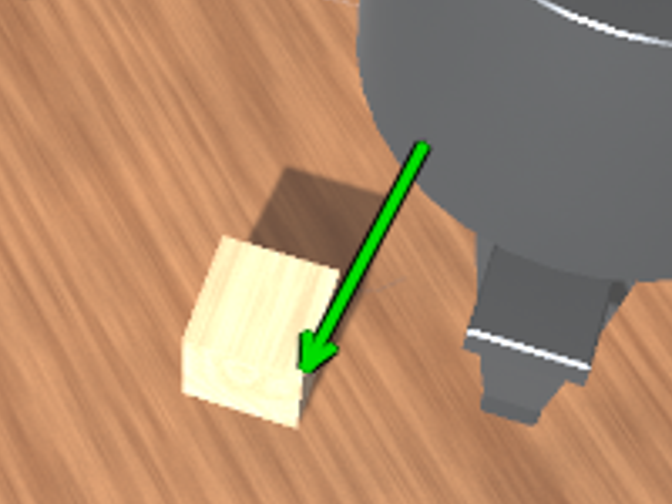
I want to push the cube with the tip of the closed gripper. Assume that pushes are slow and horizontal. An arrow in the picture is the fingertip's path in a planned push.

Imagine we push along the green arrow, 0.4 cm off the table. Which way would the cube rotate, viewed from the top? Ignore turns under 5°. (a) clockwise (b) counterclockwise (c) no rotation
a
